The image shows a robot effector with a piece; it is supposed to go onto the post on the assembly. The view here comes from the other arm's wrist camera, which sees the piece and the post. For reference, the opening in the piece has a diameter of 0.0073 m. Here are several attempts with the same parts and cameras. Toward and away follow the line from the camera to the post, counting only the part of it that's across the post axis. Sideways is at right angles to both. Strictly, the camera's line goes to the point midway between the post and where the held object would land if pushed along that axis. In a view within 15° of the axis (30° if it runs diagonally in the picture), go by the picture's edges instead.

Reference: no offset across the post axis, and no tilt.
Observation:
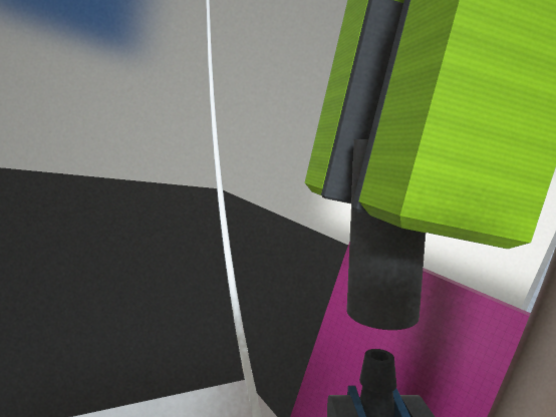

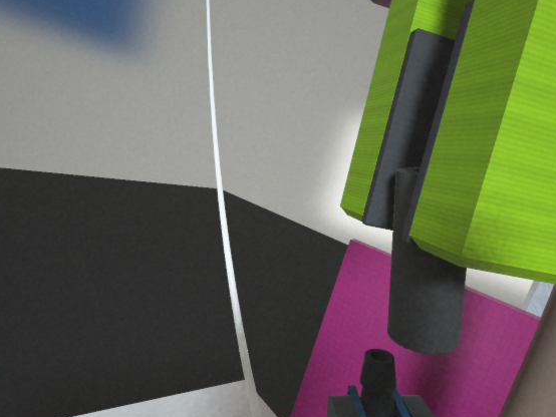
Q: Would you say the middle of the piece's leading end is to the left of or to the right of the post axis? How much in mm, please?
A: Right, 7 mm

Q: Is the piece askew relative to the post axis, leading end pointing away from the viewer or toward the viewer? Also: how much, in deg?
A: Away, 3°

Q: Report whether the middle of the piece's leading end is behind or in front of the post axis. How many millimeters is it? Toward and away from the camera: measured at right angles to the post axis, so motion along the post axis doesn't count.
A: Behind, 5 mm
